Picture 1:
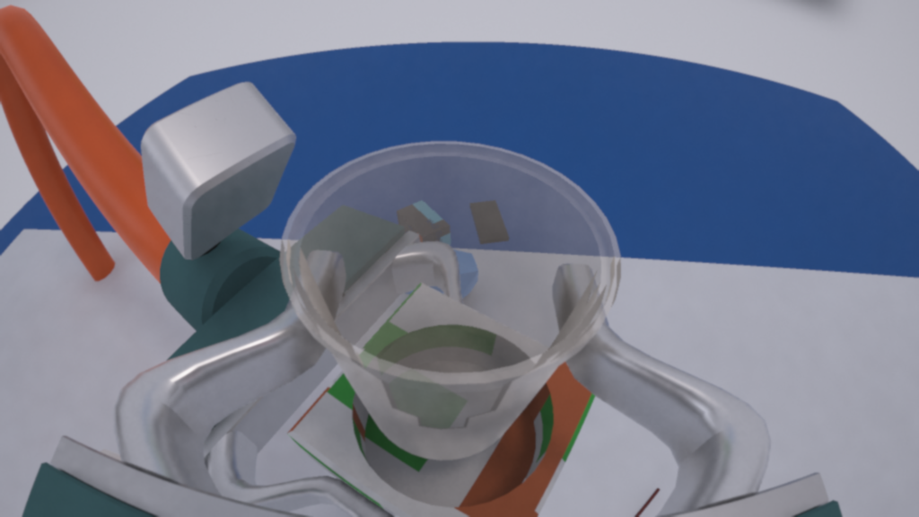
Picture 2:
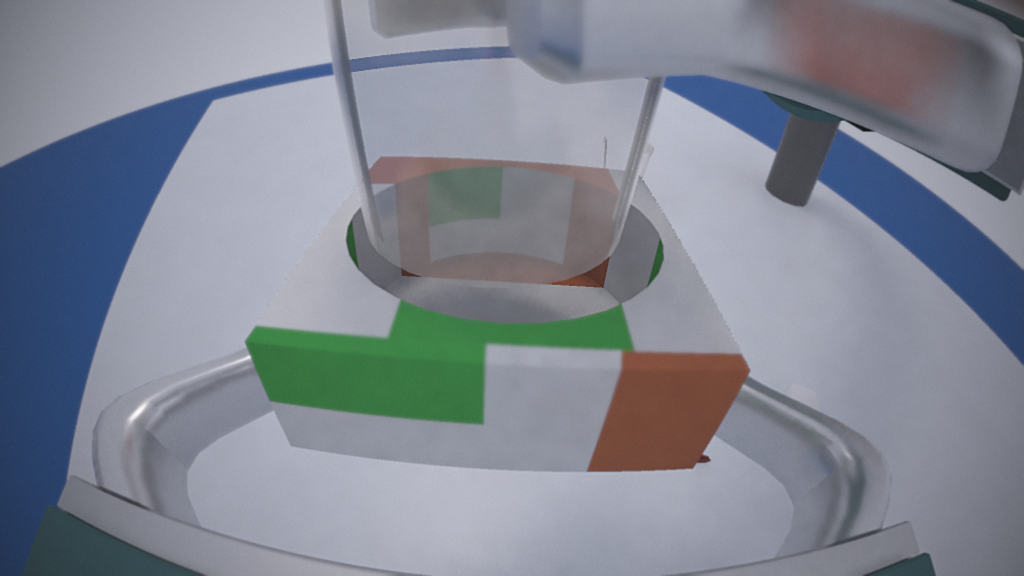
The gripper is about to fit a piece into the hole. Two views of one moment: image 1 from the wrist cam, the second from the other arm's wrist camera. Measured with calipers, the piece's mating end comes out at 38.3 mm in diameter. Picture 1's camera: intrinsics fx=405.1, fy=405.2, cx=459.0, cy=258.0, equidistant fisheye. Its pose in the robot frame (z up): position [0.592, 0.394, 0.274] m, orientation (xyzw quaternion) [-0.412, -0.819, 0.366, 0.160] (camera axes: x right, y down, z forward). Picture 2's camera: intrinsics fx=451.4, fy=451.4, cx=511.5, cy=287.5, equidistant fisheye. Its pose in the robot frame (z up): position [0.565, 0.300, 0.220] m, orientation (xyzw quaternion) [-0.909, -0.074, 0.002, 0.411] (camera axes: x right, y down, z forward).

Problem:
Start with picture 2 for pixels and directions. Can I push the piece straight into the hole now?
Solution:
Yes. It's lined up and straight, so push it straight in.
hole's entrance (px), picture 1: [453, 407]
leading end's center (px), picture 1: [443, 388]
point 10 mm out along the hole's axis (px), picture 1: [455, 391]
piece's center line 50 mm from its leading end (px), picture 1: [451, 243]
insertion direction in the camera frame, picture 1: [-0.05, 0.69, 0.72]
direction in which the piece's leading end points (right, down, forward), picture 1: [-0.06, 0.70, 0.71]
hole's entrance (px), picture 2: [506, 221]
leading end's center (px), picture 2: [493, 215]
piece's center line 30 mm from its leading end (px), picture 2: [501, 11]
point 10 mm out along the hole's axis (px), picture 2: [510, 163]
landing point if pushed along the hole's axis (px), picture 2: [493, 233]
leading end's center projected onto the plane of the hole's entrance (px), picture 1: [442, 393]
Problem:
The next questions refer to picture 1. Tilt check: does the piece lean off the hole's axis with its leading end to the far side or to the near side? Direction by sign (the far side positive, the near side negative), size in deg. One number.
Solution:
-1
